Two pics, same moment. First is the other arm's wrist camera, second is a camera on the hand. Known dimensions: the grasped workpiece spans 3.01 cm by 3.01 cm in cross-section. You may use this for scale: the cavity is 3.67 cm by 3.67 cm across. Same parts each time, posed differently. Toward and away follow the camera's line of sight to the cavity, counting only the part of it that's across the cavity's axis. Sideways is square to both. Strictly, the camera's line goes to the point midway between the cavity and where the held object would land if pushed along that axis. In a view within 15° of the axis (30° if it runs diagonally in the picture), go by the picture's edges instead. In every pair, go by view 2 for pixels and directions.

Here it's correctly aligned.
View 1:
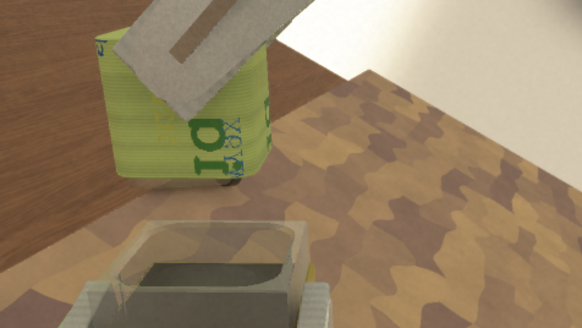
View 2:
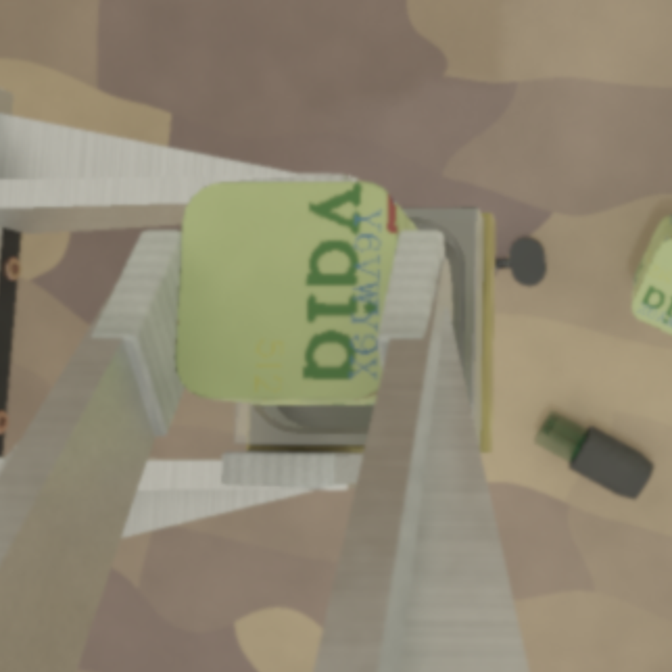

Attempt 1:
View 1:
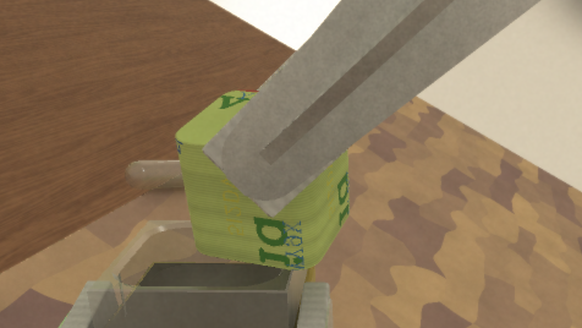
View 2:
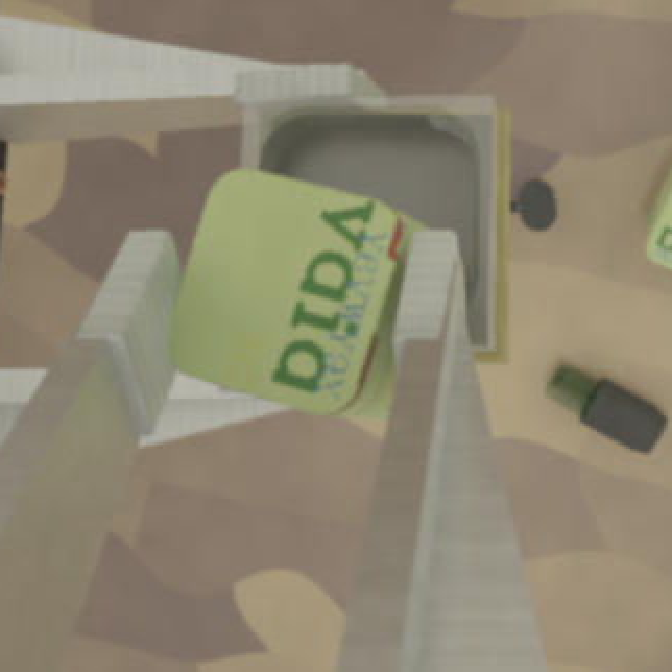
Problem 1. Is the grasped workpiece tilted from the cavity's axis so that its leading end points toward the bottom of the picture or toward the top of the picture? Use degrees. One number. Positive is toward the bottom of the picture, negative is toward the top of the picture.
0

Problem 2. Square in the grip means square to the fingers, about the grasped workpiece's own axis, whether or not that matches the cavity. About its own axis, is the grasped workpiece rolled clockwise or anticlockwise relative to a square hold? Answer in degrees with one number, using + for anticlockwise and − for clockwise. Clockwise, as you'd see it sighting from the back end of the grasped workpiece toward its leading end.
-16

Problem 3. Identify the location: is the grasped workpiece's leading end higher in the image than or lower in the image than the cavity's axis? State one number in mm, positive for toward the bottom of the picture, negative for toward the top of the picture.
16.1

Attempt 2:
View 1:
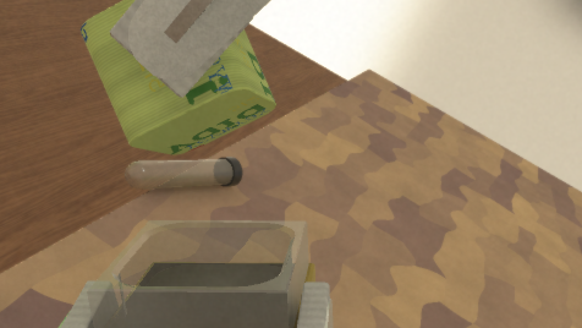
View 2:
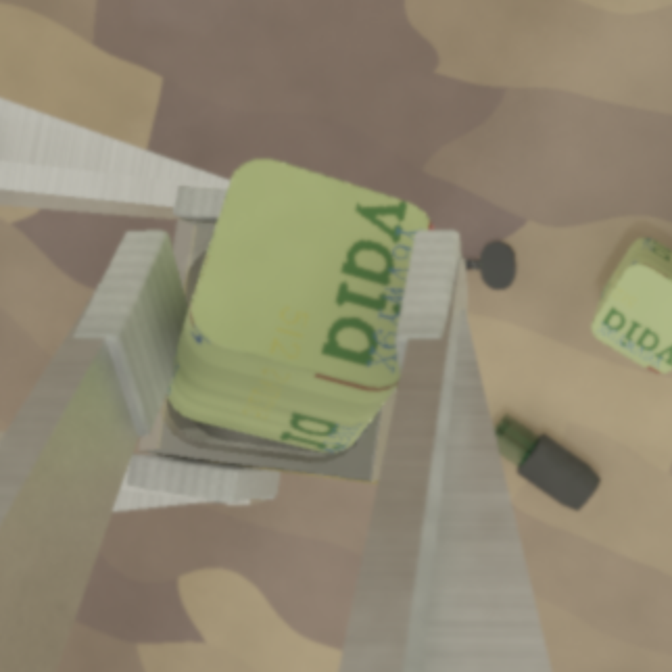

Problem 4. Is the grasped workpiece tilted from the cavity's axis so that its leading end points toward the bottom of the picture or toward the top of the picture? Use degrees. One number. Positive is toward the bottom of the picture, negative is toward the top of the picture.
21

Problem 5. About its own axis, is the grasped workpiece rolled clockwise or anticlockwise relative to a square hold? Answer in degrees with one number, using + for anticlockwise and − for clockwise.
-6

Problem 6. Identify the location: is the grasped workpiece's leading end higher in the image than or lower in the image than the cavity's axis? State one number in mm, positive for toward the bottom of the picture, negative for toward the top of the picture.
1.4

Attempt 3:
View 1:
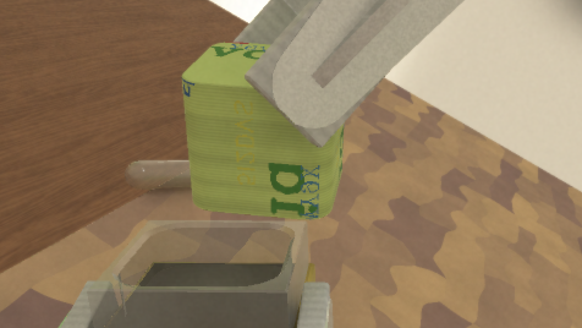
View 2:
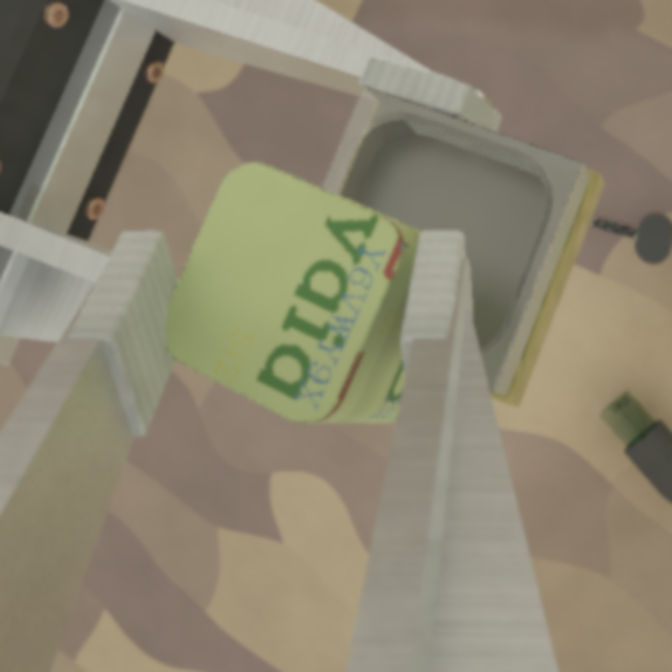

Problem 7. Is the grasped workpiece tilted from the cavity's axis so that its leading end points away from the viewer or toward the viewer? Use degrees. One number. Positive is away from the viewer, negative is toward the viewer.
-7

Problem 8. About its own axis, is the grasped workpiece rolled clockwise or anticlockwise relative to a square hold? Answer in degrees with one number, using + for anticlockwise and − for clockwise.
-24

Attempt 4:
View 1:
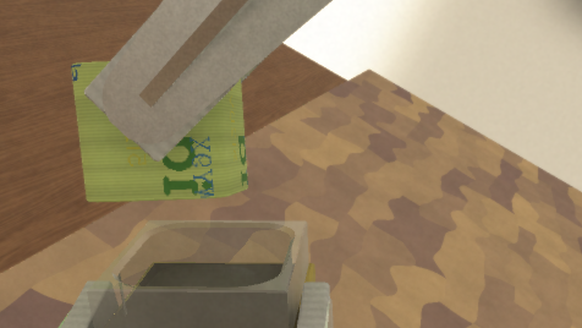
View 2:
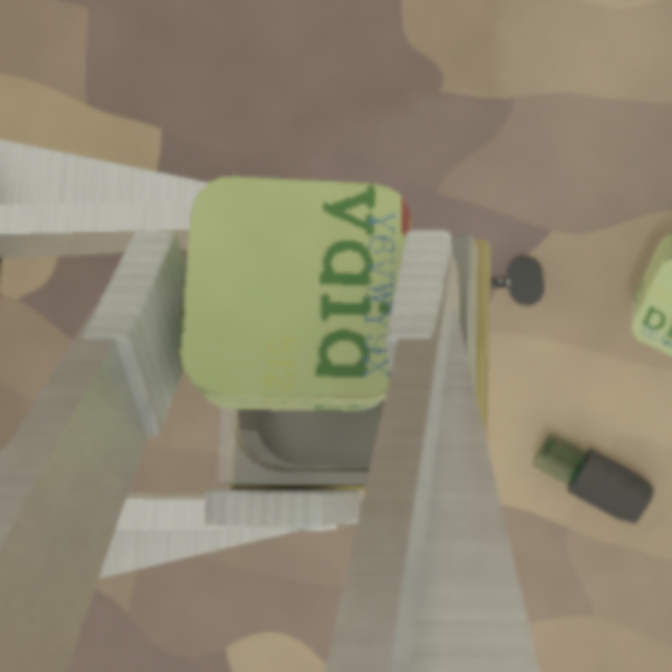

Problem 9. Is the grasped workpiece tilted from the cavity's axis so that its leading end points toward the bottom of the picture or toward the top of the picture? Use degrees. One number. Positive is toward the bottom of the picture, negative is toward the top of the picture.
2

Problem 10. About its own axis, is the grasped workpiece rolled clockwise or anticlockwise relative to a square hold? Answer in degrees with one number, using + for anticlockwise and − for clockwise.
0

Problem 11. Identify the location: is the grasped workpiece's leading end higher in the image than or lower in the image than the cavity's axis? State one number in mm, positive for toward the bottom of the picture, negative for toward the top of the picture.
-5.6

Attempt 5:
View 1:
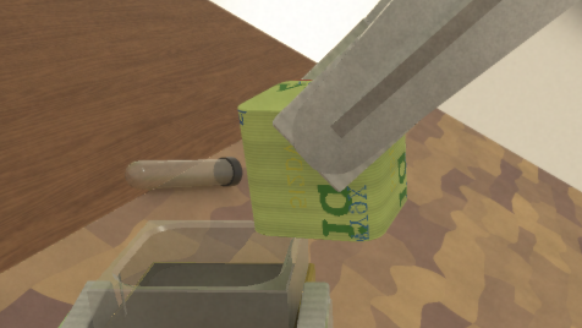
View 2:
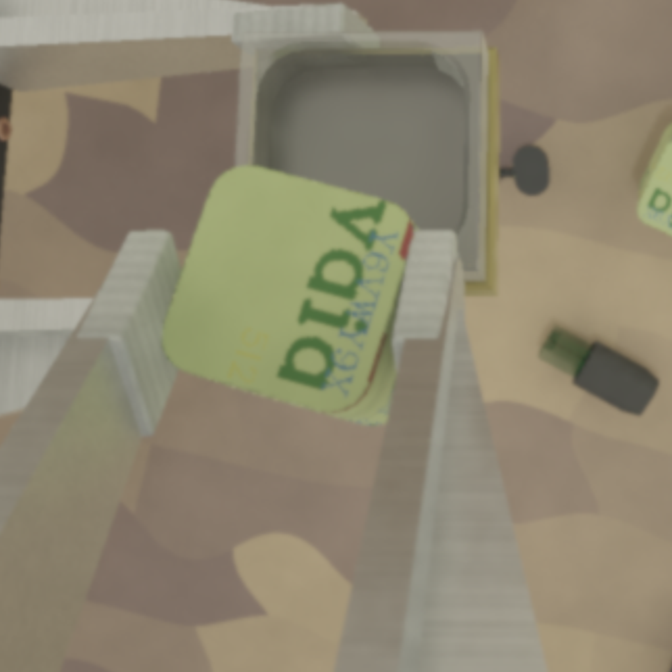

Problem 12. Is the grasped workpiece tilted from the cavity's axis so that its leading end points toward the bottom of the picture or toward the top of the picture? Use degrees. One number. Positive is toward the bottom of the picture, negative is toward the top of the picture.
3

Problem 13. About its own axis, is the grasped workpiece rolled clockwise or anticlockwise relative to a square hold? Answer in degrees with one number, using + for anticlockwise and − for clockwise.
-16

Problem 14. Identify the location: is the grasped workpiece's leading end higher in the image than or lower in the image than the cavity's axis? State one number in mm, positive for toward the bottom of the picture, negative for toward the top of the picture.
30.1
